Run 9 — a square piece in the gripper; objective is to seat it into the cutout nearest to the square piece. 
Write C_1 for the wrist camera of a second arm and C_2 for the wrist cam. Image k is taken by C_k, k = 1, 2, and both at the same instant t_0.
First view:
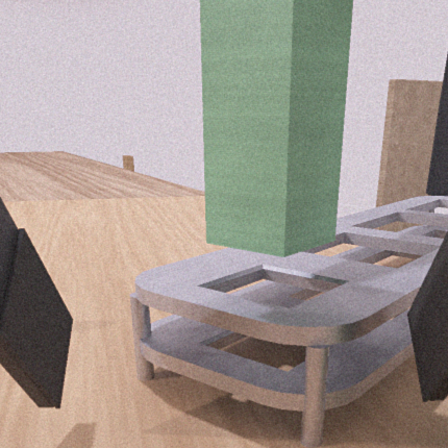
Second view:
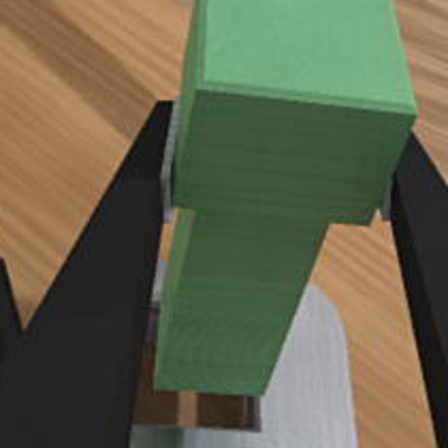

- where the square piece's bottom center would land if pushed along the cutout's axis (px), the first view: (270, 282)
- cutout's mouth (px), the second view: (198, 363)
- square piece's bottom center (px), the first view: (271, 241)
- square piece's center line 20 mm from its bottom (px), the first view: (273, 157)
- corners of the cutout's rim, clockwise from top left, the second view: (144, 303), (254, 312), (256, 428), (133, 420)
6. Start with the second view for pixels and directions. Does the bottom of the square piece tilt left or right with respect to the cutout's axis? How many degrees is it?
0°
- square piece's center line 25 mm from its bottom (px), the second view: (229, 273)
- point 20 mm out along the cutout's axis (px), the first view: (276, 204)
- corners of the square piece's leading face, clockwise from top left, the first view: (206, 243), (261, 229), (335, 240), (284, 257)
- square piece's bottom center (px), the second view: (210, 338)
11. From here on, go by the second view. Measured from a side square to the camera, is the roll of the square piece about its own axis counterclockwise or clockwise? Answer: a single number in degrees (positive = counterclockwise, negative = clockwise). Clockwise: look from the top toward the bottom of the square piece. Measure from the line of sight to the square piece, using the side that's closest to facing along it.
+14
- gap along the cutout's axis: 10.6 mm
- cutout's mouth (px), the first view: (274, 283)
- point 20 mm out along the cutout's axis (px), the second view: (211, 314)
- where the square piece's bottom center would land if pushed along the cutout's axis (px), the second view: (203, 363)
